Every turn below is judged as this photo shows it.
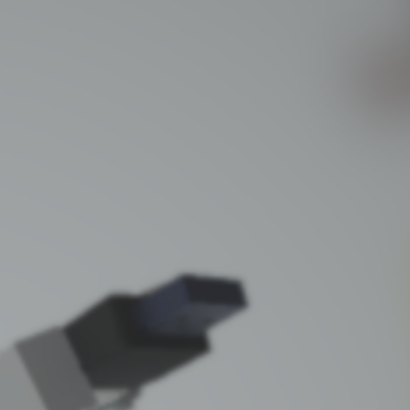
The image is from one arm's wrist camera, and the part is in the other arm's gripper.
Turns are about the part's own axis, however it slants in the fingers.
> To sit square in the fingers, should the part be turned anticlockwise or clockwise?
anticlockwise
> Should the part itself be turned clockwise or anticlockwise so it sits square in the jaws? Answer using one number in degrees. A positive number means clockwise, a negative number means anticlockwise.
-20
